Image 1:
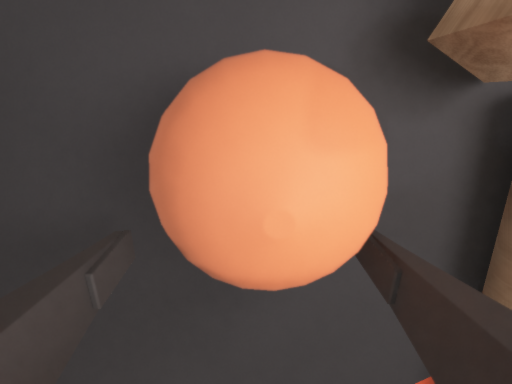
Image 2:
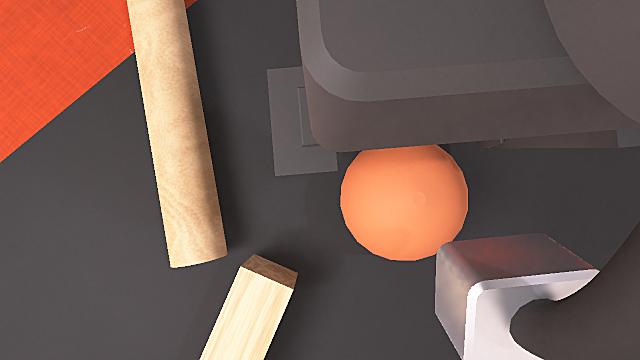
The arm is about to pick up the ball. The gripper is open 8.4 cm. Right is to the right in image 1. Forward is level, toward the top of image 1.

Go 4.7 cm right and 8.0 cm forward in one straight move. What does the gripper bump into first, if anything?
The ball
